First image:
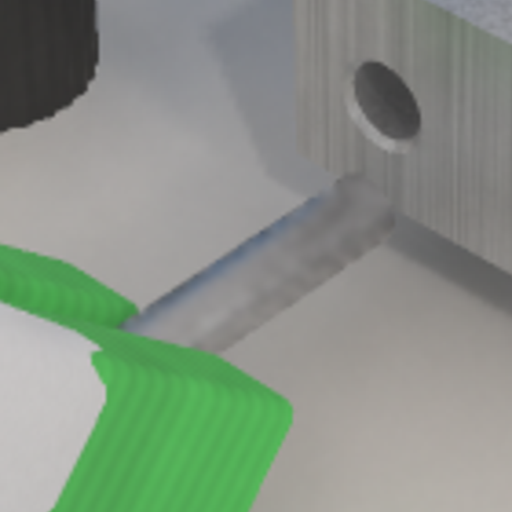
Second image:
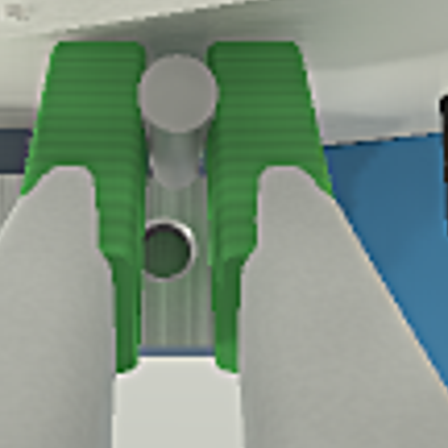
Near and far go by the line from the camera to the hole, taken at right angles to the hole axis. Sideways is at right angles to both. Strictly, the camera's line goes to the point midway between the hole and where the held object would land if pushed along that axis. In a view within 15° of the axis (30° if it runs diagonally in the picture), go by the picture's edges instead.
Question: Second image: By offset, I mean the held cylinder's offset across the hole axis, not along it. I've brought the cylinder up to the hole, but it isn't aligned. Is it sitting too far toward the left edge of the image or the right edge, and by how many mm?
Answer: The right edge, 2 mm
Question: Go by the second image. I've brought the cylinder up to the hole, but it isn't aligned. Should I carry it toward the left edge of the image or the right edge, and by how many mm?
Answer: The left edge, 2 mm
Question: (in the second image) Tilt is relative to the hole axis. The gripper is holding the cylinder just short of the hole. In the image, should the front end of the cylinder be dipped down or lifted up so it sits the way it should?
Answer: down
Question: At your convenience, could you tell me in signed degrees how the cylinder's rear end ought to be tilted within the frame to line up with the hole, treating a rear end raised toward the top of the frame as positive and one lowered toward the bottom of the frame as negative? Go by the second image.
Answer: +2°
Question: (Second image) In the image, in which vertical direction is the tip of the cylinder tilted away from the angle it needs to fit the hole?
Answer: Up
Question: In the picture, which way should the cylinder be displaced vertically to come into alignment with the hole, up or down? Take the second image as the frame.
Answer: Down
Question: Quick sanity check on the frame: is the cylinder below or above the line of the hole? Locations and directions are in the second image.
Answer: Above
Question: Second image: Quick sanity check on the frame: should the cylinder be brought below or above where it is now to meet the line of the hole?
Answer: Below
